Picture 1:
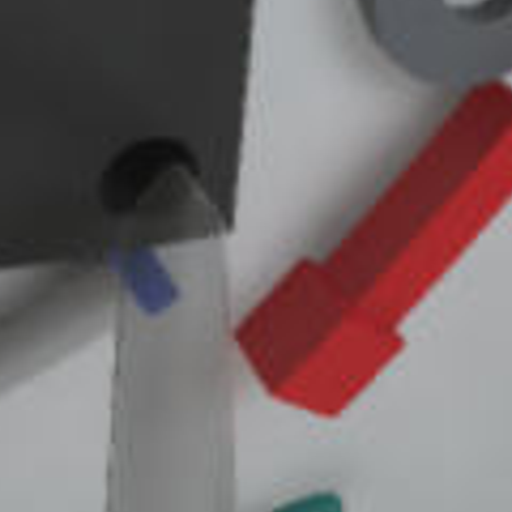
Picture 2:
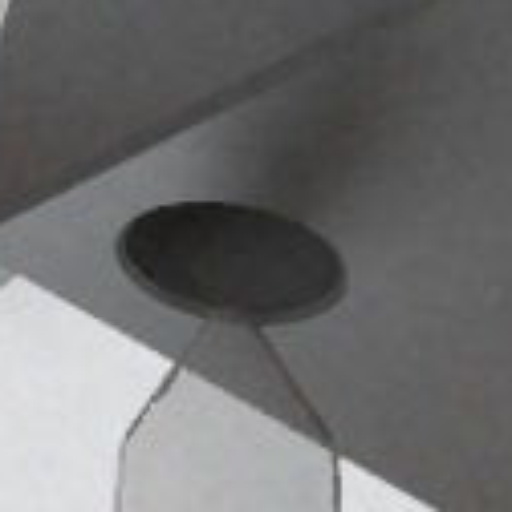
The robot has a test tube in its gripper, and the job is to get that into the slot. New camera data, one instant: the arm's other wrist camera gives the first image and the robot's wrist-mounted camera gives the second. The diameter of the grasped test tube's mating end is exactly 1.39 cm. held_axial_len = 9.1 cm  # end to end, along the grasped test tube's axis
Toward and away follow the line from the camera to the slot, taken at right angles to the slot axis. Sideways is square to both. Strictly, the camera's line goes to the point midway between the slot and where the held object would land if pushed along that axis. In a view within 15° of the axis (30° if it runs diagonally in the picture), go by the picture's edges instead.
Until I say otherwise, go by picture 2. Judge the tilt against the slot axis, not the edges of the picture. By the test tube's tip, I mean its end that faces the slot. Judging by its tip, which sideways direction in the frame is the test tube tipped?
Left
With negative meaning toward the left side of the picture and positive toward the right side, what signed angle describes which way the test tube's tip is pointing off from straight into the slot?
-6°
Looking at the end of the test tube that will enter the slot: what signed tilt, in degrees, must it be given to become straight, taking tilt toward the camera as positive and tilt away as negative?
20°
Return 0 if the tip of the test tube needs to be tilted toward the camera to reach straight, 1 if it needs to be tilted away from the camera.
0
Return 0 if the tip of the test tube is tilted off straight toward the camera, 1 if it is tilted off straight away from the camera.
1
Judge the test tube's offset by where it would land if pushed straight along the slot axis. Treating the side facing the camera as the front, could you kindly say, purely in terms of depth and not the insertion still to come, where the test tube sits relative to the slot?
Behind it
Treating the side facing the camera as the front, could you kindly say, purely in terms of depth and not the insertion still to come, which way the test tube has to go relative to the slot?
Toward the front
